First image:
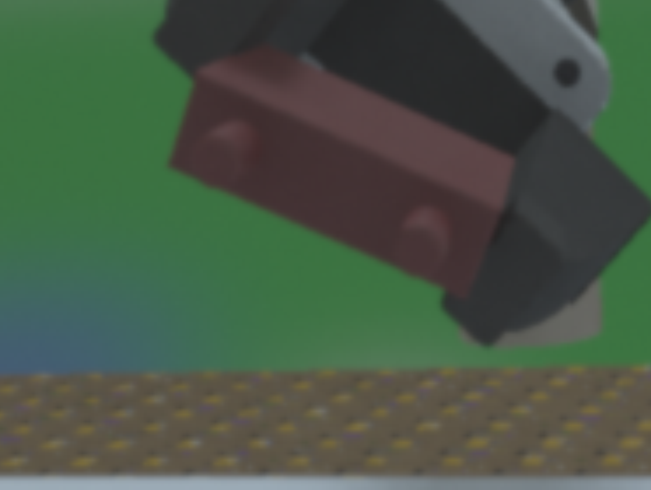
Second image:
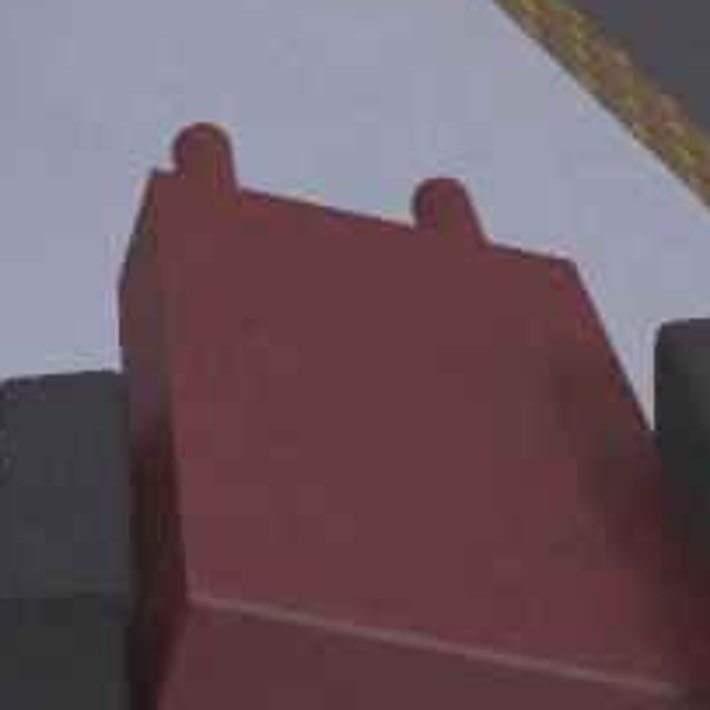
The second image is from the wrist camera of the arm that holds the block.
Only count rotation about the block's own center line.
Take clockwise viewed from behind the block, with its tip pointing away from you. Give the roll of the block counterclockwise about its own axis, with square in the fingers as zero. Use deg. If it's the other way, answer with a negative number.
-19
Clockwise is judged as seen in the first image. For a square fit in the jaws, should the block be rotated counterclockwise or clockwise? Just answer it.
clockwise
